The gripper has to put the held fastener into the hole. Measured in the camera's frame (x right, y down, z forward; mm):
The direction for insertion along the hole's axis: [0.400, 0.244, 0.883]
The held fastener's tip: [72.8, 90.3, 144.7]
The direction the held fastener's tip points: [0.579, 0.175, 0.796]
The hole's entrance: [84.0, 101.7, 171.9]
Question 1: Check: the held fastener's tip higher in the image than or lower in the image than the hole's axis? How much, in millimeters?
Higher, 4 mm
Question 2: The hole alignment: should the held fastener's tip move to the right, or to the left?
Left
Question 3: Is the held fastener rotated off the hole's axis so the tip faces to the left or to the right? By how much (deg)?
Right, 12 deg
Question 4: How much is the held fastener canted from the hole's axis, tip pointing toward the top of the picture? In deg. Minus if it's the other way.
+2
